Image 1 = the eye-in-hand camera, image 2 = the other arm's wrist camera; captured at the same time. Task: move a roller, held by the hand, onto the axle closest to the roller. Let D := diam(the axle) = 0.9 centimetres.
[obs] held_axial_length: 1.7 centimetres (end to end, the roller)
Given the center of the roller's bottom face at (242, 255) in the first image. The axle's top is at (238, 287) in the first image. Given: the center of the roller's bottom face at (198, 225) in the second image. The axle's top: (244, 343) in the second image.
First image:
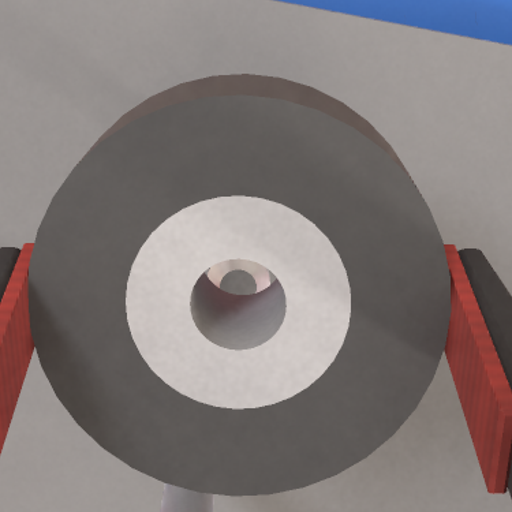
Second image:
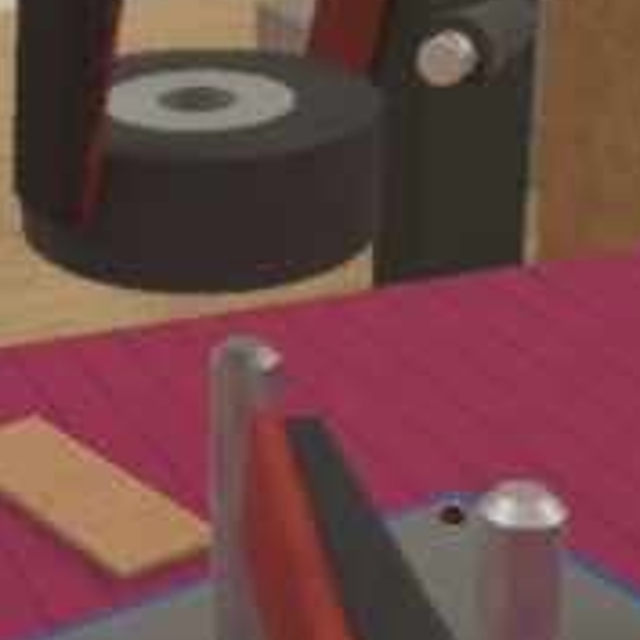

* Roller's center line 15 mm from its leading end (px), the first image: (238, 298)
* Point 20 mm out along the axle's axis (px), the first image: (237, 339)
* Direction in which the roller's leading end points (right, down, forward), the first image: [0.02, -0.22, 0.98]
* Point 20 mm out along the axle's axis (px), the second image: (243, 194)
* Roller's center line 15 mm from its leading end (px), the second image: (197, 115)
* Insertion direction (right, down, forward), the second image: [0.06, 0.94, 0.35]
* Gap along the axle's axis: 13.7 mm
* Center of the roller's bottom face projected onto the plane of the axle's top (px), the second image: (199, 324)
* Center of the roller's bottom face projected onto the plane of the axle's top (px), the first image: (242, 227)
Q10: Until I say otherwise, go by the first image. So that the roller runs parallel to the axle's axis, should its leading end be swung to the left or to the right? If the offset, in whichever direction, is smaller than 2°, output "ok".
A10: ok
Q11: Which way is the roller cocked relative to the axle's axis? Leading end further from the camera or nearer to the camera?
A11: Nearer
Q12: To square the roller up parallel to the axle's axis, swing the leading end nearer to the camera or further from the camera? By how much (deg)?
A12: Further, 2°
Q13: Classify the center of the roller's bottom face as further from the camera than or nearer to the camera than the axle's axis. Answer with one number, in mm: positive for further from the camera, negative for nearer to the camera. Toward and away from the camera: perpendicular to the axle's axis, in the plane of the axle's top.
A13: -8.6
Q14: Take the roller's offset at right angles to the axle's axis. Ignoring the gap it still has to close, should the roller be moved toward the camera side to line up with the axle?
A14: No
